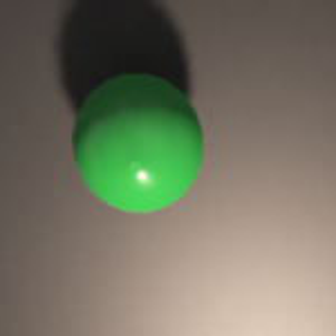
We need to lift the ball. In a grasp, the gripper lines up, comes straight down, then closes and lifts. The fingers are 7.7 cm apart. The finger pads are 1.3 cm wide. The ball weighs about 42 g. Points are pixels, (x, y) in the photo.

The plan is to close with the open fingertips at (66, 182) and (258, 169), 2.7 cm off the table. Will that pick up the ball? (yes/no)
yes
